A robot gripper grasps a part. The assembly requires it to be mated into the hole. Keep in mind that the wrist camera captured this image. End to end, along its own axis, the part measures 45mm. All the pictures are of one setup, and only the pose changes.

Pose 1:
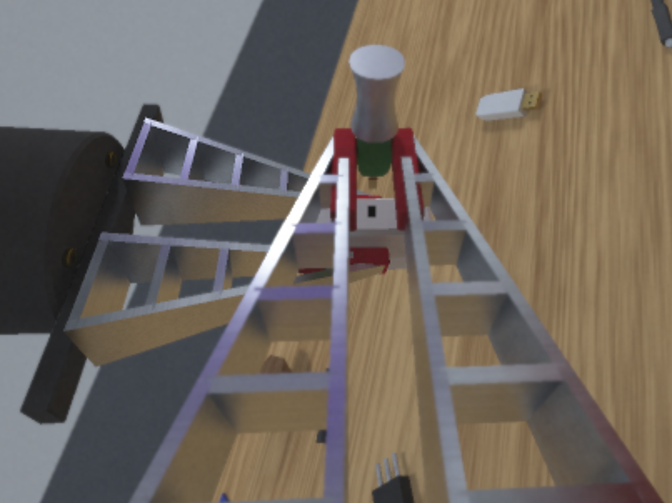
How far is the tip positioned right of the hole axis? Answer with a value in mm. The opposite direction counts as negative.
0.0
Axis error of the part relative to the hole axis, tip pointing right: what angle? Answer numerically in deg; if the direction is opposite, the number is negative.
0
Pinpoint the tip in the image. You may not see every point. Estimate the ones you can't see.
(372, 183)
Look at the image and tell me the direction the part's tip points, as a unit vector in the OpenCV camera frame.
[-0.04, 0.67, 0.74]

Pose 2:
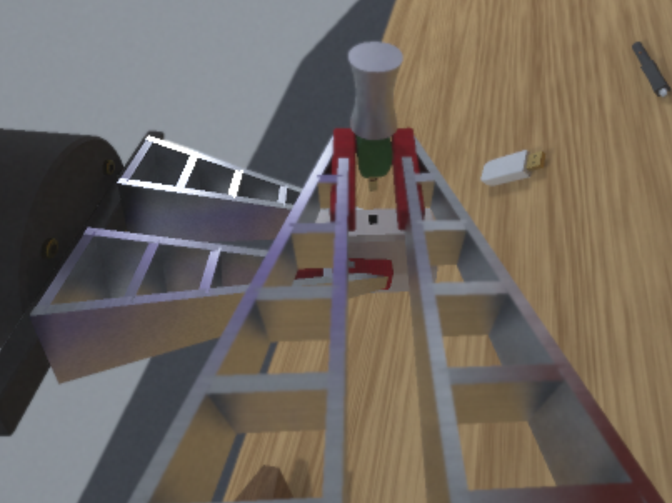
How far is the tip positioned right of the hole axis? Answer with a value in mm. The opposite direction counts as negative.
-0.1
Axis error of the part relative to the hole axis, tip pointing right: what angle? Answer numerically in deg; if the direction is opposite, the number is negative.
-1
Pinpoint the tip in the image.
(372, 186)
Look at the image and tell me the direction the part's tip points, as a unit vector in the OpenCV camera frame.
[-0.03, 0.72, 0.70]

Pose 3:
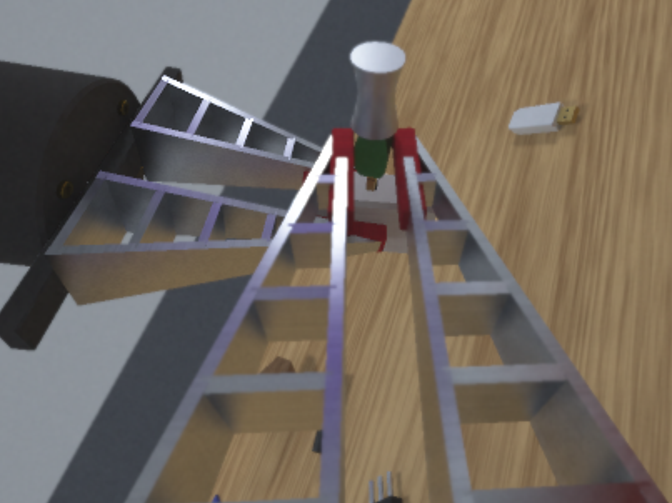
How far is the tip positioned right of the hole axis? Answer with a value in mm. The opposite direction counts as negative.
-0.5
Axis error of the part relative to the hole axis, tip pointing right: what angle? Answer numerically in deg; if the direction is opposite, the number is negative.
-1
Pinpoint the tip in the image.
(371, 185)
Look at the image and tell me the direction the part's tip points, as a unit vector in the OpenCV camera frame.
[-0.05, 0.72, 0.70]

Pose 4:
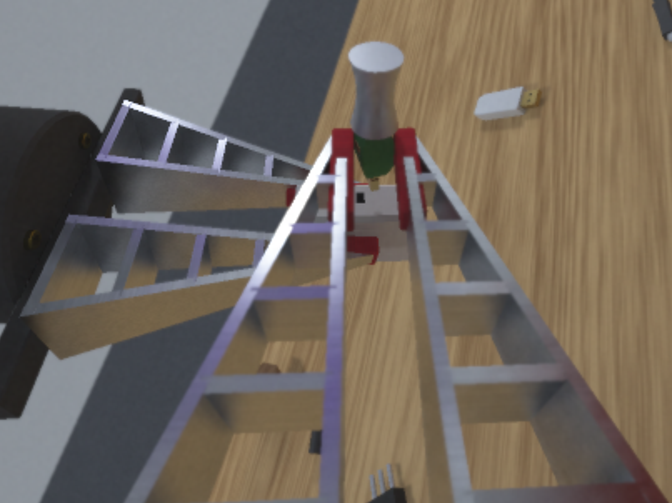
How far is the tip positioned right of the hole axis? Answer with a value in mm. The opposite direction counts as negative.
3.8
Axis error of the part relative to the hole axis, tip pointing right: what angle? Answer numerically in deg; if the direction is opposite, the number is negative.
0
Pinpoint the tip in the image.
(373, 186)
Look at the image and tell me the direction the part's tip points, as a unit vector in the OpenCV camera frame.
[-0.03, 0.72, 0.70]

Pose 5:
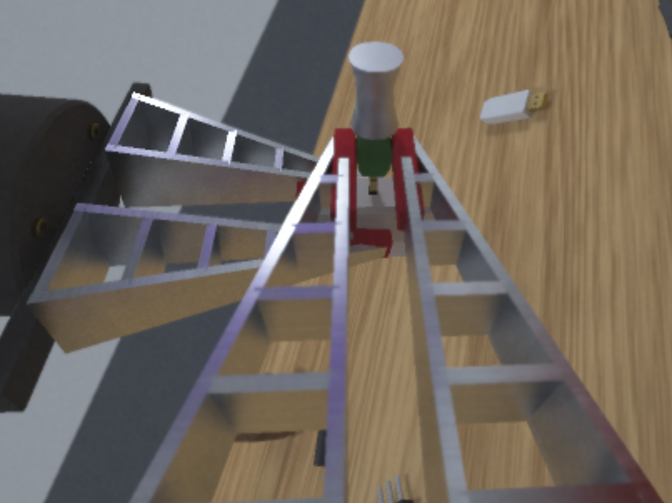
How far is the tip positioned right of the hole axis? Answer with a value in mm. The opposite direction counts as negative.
0.0
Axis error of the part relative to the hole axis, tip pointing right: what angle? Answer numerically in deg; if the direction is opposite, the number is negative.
0
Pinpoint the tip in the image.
(372, 186)
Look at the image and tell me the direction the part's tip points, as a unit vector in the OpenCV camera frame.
[-0.03, 0.72, 0.70]

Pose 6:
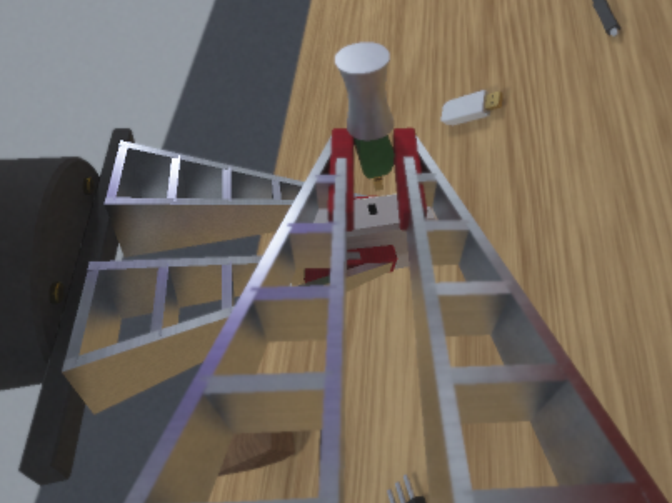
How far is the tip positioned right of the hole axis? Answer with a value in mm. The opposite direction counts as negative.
1.4
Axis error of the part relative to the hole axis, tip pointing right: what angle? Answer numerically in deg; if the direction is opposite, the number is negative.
6
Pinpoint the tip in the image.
(378, 185)
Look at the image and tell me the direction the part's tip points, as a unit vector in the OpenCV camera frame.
[0.08, 0.71, 0.70]

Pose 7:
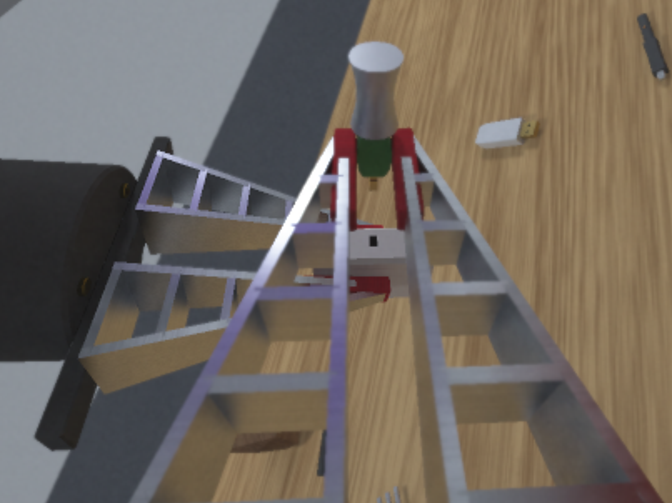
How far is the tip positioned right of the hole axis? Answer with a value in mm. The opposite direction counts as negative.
-0.6
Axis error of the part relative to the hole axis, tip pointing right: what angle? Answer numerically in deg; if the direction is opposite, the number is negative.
0
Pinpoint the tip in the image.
(372, 186)
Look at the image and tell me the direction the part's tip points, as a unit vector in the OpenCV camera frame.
[-0.03, 0.72, 0.70]

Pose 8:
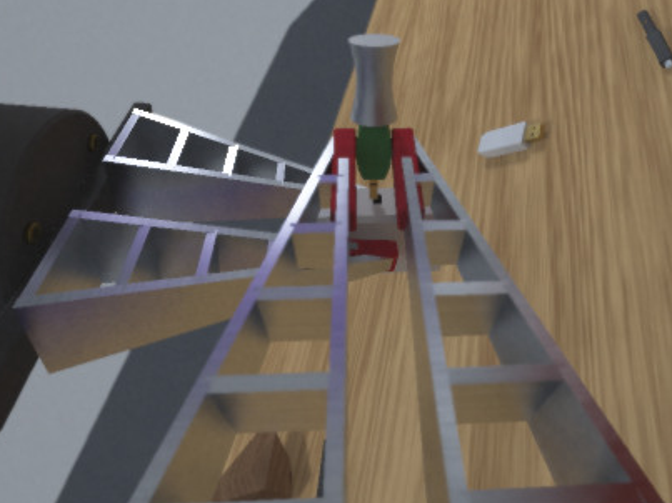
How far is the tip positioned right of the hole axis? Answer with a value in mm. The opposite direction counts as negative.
-1.1
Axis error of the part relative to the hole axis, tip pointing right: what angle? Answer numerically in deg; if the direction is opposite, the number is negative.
1
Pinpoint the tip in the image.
(373, 195)
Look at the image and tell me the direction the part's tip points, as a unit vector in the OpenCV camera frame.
[-0.01, 0.89, 0.46]
